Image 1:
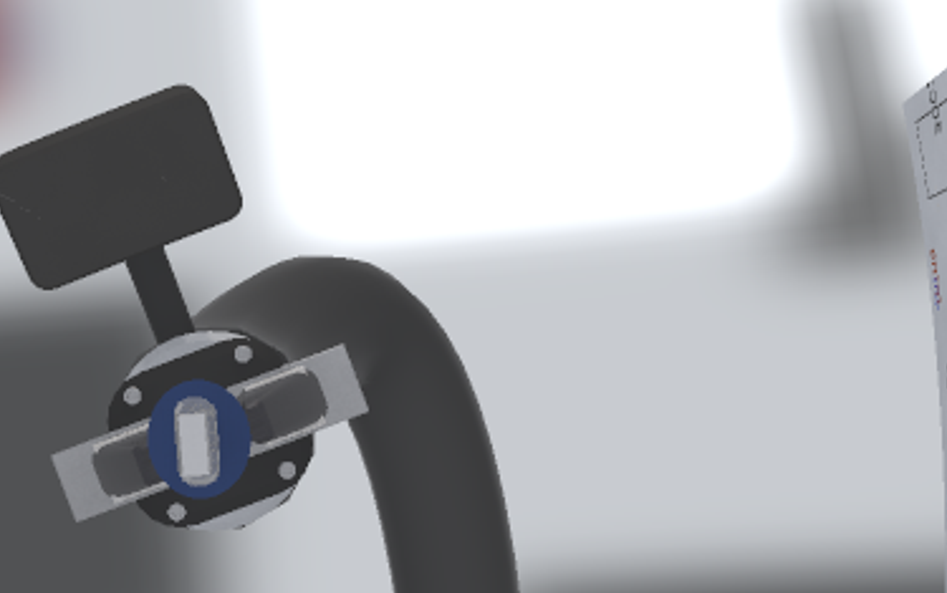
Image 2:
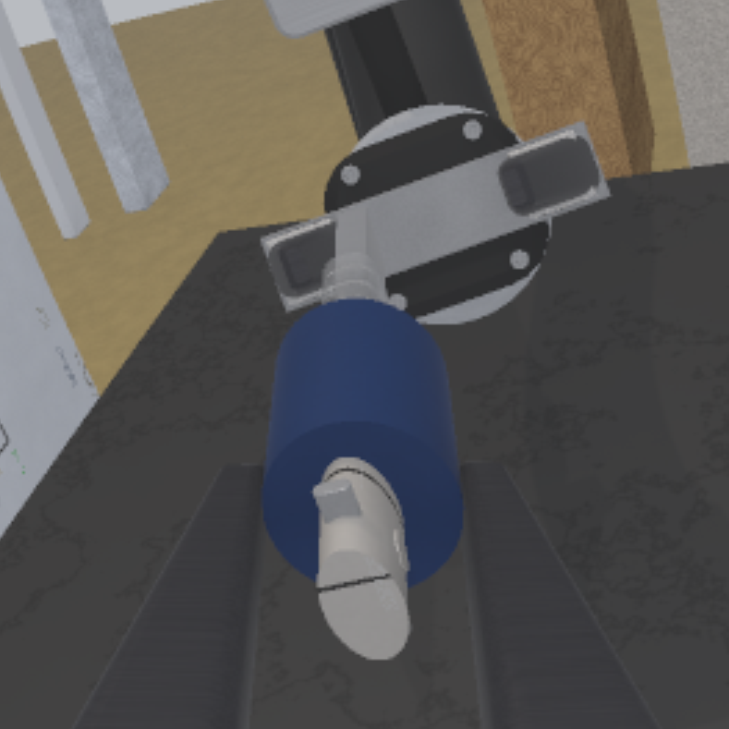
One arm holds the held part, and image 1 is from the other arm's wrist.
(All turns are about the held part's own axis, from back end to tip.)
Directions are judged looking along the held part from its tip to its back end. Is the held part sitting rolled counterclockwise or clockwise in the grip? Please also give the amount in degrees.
Clockwise, 15.9 degrees
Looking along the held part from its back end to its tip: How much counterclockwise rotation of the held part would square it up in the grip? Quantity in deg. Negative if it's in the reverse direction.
-15.9
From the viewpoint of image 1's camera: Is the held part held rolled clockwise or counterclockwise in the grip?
Clockwise
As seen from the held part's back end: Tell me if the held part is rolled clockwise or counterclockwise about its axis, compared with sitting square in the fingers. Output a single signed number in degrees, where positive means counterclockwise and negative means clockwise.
15.9
